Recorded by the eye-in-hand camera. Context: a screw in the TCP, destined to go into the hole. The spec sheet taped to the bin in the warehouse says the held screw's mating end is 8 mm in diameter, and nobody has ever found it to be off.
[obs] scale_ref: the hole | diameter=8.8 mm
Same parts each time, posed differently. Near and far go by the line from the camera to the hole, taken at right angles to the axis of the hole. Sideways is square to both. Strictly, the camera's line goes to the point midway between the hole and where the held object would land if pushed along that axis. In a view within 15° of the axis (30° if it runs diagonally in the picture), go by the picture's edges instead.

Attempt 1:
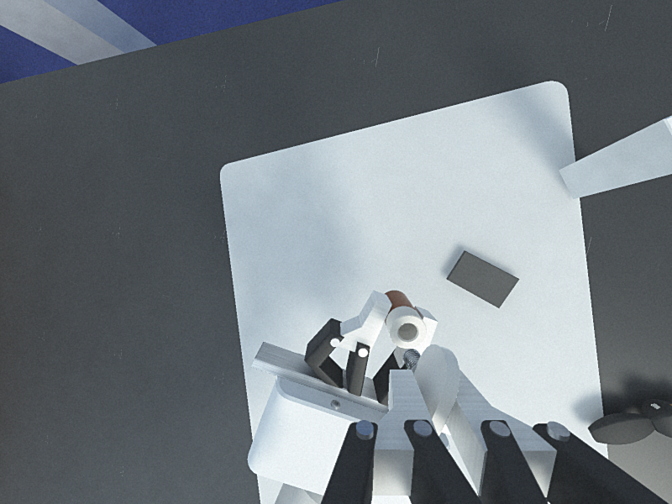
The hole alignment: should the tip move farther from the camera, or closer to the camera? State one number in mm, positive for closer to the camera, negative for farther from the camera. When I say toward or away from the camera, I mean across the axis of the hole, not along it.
6.6
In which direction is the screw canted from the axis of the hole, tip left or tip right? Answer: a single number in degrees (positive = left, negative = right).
3
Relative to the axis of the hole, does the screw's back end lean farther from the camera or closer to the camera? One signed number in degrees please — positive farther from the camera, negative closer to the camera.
-5
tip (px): (411, 356)
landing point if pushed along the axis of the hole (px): (406, 346)

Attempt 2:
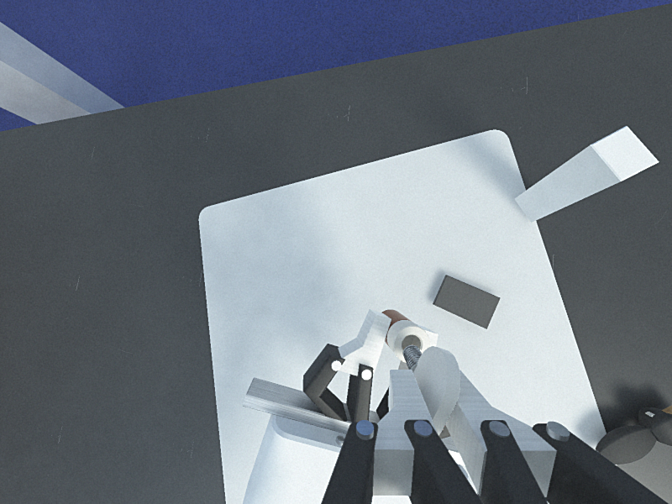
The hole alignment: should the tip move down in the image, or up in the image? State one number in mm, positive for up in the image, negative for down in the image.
2.4
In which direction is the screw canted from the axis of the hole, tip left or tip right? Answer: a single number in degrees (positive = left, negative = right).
-6
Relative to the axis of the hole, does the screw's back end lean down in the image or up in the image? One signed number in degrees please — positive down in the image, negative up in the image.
12
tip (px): (411, 352)
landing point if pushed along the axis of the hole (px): (409, 350)
